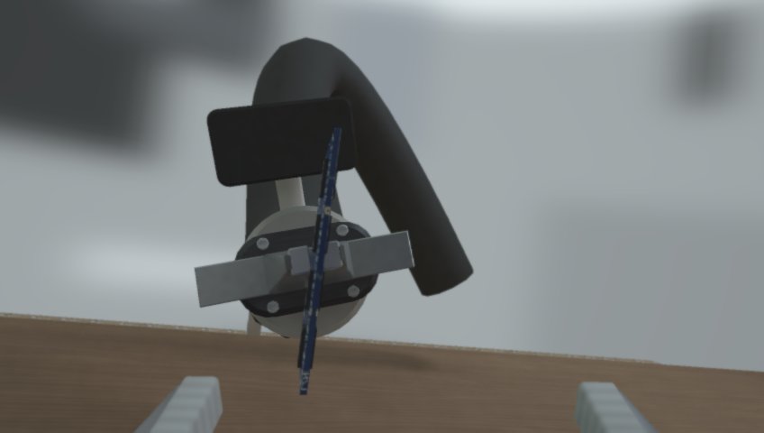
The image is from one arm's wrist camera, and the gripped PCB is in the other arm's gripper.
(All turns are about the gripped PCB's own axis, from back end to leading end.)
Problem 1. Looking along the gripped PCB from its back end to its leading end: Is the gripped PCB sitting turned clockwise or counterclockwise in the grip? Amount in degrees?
Counterclockwise, 17 deg

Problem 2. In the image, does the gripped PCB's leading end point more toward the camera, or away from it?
Toward

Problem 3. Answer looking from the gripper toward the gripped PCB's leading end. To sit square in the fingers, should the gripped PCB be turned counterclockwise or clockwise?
Clockwise

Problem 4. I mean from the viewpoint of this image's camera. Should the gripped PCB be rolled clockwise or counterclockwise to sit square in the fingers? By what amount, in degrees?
Counterclockwise, 17 deg
